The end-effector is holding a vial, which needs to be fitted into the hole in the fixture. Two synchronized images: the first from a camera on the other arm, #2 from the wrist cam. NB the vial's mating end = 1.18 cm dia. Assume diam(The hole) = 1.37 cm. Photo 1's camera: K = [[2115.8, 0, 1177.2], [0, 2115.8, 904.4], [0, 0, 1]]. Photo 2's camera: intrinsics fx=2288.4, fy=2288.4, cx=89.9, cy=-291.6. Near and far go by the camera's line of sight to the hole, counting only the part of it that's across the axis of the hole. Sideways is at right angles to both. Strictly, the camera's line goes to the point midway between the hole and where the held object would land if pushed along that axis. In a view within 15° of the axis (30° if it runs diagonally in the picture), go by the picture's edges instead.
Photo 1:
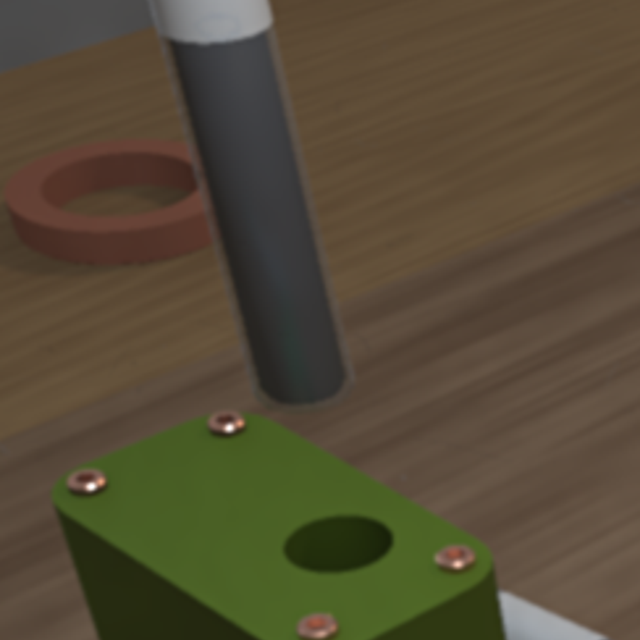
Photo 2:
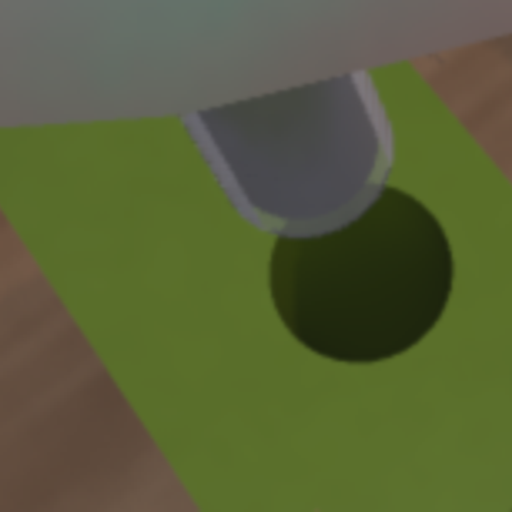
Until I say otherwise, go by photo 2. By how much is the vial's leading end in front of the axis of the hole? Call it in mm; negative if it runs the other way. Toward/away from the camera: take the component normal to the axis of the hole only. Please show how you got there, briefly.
Photo 2: leading end at (307, 157), hole at (360, 270)
Photo 1: leading end at (306, 392), hole at (338, 543)
Let g be the gap along the axis, d the offset away from photo 2's camera, and s the offset to the right in photo 2
s ≈ 0.2 mm
In photo 2 it looks 8.0 mm out along the axis: 0.36 g + 0.93 d = 8.0
In photo 1 it looks 18.6 mm out along the axis: 0.85 g + 0.5 d + 0.18 s = 18.6
Solving: g = 21.7 mm, d = 0.2 mm
Answer: -0.2
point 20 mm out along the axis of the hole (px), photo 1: (307, 407)
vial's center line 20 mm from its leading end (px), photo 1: (267, 238)
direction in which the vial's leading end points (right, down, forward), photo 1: [-0.05, 0.75, 0.66]
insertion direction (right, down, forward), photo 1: [-0.07, 0.73, 0.68]
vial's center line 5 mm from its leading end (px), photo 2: (291, 126)
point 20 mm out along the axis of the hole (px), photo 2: (310, 170)
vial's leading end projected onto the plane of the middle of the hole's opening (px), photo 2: (362, 268)
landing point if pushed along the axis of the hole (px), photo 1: (340, 542)
